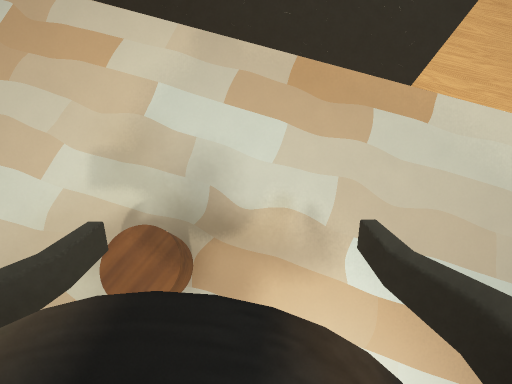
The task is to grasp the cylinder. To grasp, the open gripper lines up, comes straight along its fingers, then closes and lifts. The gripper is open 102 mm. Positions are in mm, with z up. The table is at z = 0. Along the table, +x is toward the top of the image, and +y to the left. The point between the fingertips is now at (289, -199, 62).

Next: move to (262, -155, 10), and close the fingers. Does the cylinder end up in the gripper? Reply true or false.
false

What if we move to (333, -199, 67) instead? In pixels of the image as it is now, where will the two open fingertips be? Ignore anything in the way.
(115, 132) and (351, 130)

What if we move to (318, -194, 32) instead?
(132, 190) and (323, 189)

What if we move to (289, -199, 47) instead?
(122, 241) and (347, 239)

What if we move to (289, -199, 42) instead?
(127, 242) and (344, 241)

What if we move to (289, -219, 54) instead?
(161, 239) and (398, 237)

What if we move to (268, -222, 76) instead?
(141, 294) and (447, 291)
